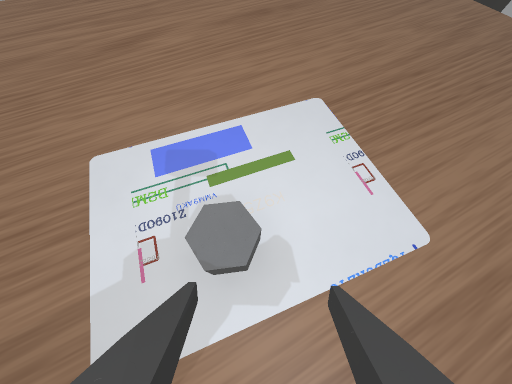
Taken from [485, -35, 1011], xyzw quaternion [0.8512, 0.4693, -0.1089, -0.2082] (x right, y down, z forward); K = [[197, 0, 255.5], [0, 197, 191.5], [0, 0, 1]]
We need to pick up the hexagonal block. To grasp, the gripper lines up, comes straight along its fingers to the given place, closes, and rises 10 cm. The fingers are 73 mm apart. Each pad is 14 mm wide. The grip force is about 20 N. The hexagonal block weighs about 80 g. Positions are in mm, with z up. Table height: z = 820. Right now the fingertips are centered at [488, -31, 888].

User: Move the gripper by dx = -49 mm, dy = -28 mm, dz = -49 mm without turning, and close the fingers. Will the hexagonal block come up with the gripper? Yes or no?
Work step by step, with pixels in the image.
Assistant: Open fingertips: [156, 256] and [243, 258]
Their height above the table: 20 mm
Way in: a finger hits the hexagonal block at [242, 265].
Answer: No

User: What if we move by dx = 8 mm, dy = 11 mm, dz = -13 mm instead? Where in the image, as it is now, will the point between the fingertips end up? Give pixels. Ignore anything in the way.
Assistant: [284, 294]

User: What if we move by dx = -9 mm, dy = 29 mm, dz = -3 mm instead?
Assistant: [294, 250]

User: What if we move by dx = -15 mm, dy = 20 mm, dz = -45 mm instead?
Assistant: [271, 260]
